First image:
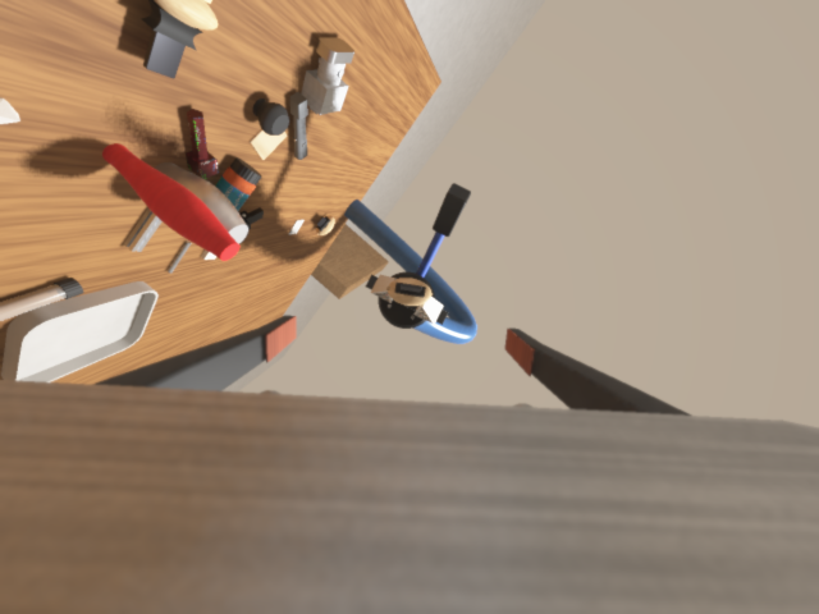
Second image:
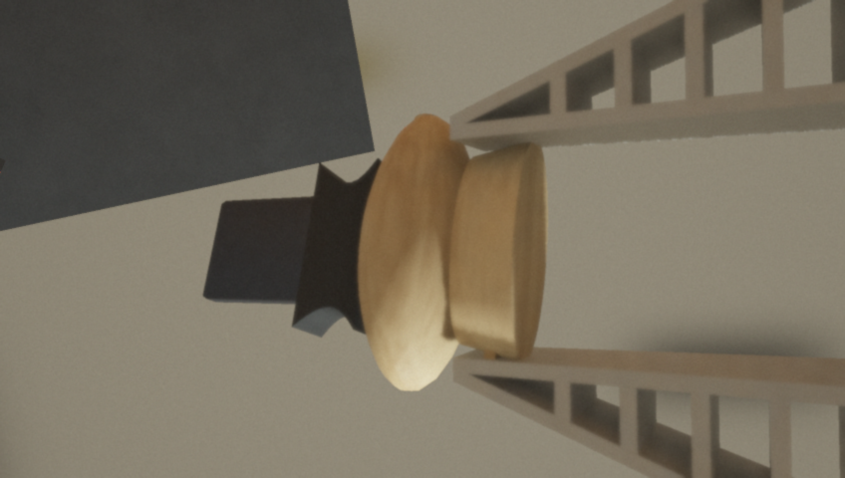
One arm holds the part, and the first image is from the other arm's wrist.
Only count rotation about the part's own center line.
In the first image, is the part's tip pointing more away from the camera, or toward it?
toward
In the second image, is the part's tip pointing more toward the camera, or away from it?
away
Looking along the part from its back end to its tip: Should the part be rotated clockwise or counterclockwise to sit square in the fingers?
counterclockwise
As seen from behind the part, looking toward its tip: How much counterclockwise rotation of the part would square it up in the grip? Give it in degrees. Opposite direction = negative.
17
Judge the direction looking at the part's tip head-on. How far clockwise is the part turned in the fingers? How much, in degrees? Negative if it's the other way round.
-17
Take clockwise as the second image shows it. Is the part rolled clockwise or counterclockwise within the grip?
clockwise
